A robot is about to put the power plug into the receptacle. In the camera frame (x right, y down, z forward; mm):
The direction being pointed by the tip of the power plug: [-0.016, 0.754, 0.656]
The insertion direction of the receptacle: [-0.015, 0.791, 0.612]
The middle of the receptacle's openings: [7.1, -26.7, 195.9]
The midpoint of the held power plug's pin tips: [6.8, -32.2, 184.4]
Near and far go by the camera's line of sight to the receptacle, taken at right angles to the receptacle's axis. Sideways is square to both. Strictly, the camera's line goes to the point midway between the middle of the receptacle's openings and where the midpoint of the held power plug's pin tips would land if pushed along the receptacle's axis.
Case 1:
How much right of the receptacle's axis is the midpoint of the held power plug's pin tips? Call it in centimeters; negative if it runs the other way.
0.0
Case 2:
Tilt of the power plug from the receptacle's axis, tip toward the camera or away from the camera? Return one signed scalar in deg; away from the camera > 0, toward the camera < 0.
3
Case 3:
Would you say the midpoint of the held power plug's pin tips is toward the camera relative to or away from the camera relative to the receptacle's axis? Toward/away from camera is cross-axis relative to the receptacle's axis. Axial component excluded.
Toward
